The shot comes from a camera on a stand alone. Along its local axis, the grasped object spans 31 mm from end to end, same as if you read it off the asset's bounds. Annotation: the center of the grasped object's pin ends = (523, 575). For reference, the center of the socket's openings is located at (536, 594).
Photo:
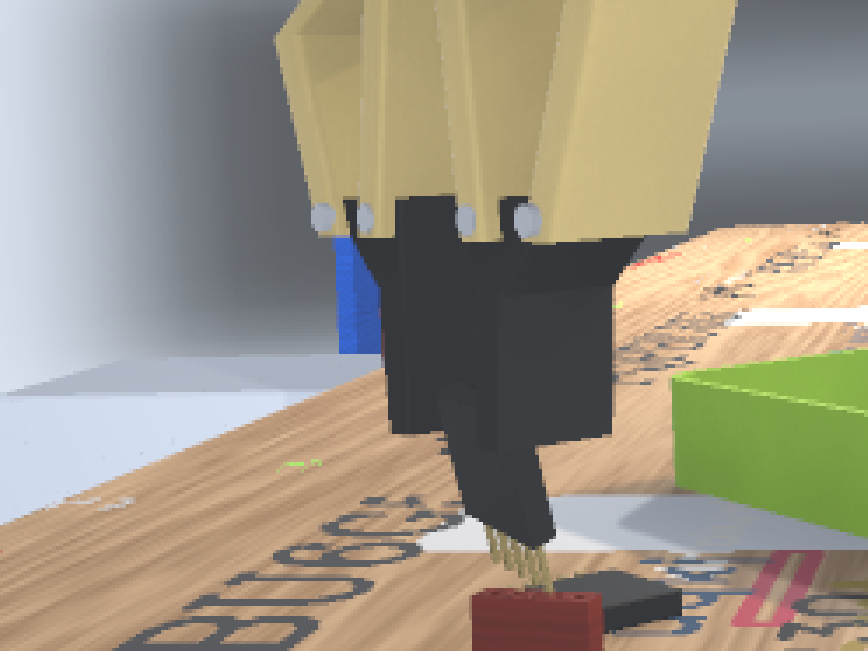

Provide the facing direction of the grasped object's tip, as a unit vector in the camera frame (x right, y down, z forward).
[0.18, 0.93, 0.32]
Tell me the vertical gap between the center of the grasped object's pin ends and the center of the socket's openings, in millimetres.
1.6
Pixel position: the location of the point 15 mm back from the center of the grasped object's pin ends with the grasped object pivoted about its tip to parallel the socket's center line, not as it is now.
(518, 478)
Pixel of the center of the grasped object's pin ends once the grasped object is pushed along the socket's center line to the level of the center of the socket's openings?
(523, 586)
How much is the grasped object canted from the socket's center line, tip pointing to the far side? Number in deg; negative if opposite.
18
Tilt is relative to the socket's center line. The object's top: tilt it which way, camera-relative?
Away from the camera.
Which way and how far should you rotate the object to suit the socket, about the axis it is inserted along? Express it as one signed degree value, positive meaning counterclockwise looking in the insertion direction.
+32°
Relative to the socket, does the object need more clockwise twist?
No.
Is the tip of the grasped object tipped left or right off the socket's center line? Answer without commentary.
Right
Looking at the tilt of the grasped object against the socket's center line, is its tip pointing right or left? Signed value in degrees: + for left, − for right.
-10
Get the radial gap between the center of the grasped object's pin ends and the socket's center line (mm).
6.1
